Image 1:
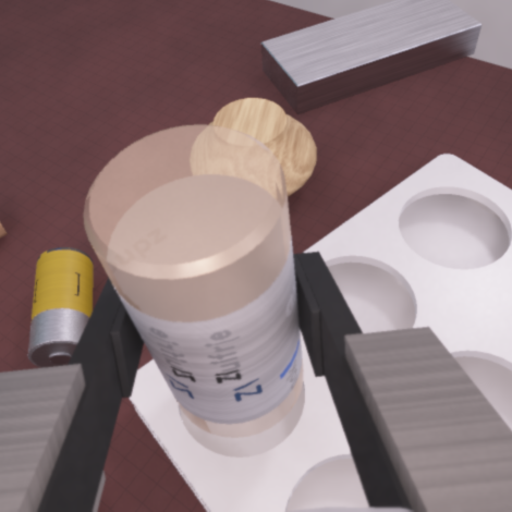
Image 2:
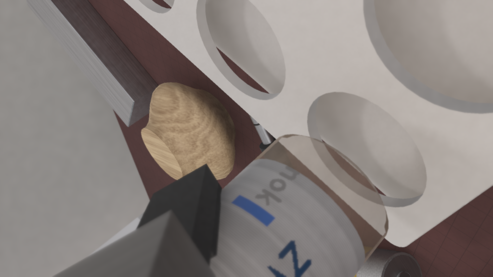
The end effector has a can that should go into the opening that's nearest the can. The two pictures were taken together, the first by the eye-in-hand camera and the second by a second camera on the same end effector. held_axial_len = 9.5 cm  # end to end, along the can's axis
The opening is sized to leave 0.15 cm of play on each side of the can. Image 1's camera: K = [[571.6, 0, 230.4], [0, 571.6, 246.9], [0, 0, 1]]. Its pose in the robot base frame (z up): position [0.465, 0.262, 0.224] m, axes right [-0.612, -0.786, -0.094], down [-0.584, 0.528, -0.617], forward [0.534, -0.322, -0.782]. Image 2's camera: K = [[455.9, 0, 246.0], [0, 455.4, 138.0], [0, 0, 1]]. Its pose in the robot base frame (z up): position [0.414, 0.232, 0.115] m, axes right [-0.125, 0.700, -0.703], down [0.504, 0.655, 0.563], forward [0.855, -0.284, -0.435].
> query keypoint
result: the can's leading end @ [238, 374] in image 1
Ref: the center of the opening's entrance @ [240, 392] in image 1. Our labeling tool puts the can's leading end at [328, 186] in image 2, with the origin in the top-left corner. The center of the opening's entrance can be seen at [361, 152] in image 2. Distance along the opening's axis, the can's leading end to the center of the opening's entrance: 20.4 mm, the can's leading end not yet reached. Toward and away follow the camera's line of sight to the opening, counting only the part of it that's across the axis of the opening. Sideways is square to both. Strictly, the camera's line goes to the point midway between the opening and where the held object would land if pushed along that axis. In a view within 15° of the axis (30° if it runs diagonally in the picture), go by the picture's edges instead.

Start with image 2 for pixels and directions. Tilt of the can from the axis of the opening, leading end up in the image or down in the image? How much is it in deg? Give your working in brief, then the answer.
Leading end at [328, 186]
30 mm back along its center line: [267, 252]
If it were straight, that would be at [264, 249]
The difference has a component of 4.7 px down in the image
At about 3.47 px/mm, that's 4.7 / 3.47 = 1.4 mm
Its rear end leans asin(1.4 / 30) = 3° that way, so its leading end points up in the image
Final answer: up, 3 degrees
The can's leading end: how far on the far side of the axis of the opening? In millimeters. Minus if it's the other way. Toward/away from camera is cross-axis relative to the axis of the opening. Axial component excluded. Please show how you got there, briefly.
Image 2: leading end at [328, 186], opening at [361, 152]
Image 1: leading end at [238, 374], opening at [240, 392]
Let g be the gap along the axis, d the offset away from image 2's camera, and s the offset downward in image 2
s ≈ 0.7 mm
In image 2 it looks 15.2 mm out along the axis: 0.82 g + 0.58 d = 15.2
In image 1 it looks 6.1 mm out along the axis: 0.41 g + 0.84 d - 0.35 s = 6.1
Solving: g = 20.2 mm, d = -2.3 mm
Final answer: -2.3
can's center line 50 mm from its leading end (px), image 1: [214, 297]
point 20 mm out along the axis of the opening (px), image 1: [236, 368]
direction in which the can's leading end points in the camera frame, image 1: [0.14, 0.61, 0.78]
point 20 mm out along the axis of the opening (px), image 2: [325, 187]
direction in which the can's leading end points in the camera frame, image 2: [0.67, -0.60, 0.43]
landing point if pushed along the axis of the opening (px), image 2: [366, 150]
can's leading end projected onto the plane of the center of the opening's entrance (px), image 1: [242, 398]
